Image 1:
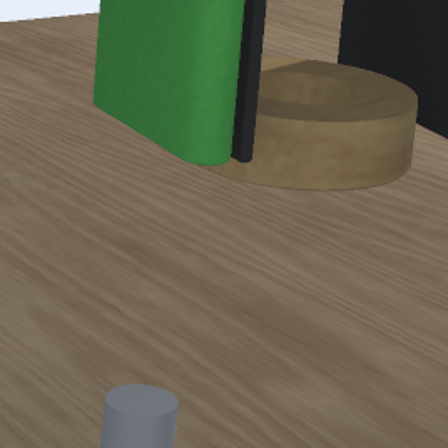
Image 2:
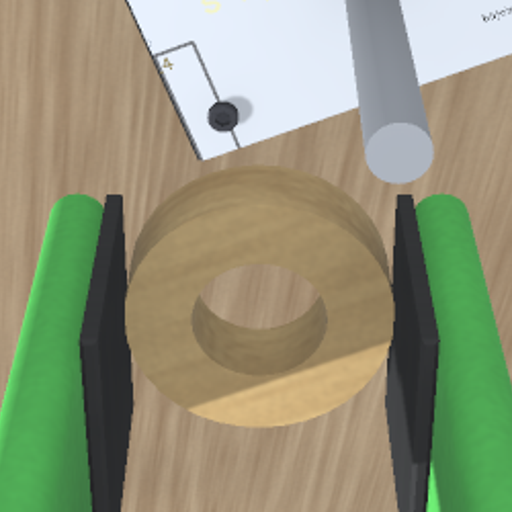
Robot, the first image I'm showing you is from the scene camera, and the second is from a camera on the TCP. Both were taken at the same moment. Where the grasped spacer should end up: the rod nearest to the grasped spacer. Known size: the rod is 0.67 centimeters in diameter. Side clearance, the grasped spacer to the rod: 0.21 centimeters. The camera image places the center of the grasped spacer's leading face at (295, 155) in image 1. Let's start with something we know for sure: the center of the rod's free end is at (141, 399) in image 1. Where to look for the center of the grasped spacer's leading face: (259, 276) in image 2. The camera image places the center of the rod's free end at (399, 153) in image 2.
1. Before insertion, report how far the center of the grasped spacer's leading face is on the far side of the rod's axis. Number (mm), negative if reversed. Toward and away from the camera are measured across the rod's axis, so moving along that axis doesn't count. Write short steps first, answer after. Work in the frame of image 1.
Image 1: leading end at (295, 155), rod at (141, 399)
Image 2: leading end at (259, 276), rod at (399, 153)
Let g be the gap along the axis, d the offset away from image 1's camera, and s the offset to the right in image 1
s ≈ 11.5 mm
In image 1 it looks 23.7 mm out along the axis: 0.91 g + 0.42 d - 0.01 s = 23.7
In image 2 it looks -13.3 mm across the axis (right is positive): -0.68 d - 0.73 s = -13.3
Solving: g = 22.8 mm, d = 7.2 mm
=> 7.2
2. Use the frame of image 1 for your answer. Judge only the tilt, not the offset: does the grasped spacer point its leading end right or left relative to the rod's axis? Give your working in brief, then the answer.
Leading end at (295, 155)
10 mm back along its center line: (305, 52)
If it were straight, that would be at (308, 53)
The difference has a component of 2.9 px left
At about 10.87 px/mm, that's 2.9 / 10.87 = 0.3 mm
Its rear end leans asin(0.3 / 10) = 2° that way, so its leading end points right
=> right
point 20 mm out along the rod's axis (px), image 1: (164, 197)
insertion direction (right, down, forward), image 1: [-0.15, 0.95, 0.28]
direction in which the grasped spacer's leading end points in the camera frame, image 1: [-0.12, 0.96, 0.25]
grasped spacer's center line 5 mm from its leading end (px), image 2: (259, 310)
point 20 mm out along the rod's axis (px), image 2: (417, 256)
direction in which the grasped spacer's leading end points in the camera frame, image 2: [0.00, -0.49, 0.87]
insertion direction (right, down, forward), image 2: [0.01, -0.46, 0.89]
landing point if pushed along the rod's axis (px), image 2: (261, 154)
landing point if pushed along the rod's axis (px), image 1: (267, 379)
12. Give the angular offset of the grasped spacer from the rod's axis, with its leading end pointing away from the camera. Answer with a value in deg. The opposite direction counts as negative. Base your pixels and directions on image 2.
-2
